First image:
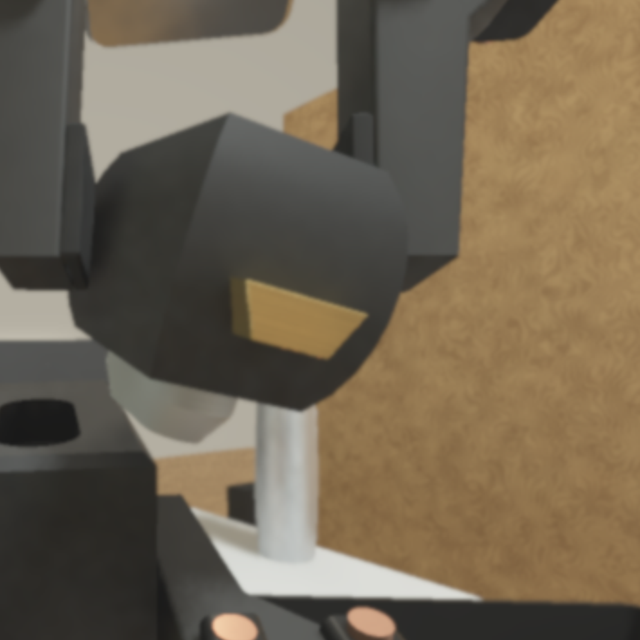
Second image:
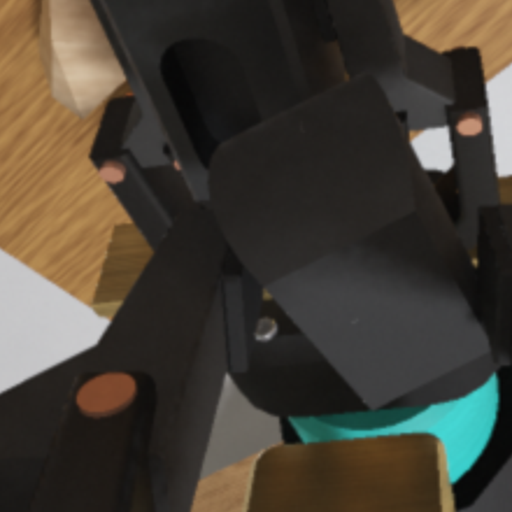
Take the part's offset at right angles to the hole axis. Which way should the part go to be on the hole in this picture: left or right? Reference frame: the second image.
left
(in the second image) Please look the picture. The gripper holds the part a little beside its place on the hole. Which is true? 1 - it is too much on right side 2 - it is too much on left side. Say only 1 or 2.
1
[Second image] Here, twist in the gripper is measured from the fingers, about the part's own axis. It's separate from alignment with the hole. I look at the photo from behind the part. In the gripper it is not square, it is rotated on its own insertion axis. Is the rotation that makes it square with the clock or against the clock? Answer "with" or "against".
with
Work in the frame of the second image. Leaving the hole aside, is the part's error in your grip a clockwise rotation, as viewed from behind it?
No
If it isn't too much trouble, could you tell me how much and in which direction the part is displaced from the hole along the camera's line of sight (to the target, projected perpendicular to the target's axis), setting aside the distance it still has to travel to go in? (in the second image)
1.2 mm away from the camera
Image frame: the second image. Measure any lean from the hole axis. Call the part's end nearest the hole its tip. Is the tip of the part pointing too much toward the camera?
No
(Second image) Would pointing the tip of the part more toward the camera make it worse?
No
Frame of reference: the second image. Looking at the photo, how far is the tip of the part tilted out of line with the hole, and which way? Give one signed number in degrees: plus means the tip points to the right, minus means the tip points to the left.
-16°
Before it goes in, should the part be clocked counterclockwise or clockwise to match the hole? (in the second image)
clockwise
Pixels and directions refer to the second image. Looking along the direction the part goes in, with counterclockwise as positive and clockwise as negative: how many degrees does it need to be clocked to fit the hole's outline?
-11°
